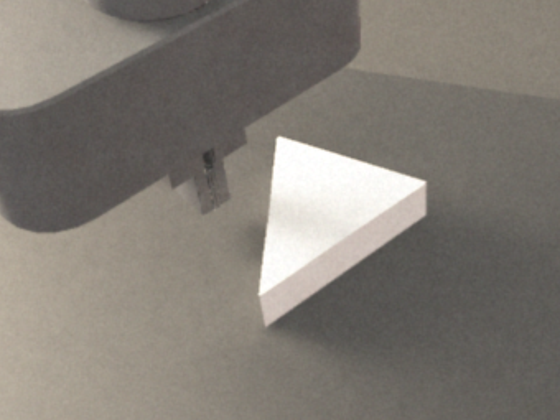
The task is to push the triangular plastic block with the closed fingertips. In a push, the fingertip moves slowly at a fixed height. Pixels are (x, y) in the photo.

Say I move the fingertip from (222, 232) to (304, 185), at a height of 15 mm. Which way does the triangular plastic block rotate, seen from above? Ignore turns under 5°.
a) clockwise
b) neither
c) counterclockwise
a
